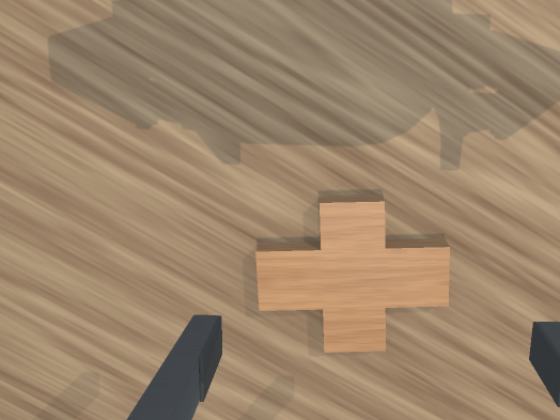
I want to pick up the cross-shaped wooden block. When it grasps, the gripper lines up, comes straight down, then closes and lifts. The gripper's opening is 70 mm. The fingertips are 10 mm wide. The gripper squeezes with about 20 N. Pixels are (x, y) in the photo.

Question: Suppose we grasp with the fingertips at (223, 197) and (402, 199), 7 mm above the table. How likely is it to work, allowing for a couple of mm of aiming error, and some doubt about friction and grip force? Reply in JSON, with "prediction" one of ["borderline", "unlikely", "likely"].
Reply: {"prediction": "unlikely"}
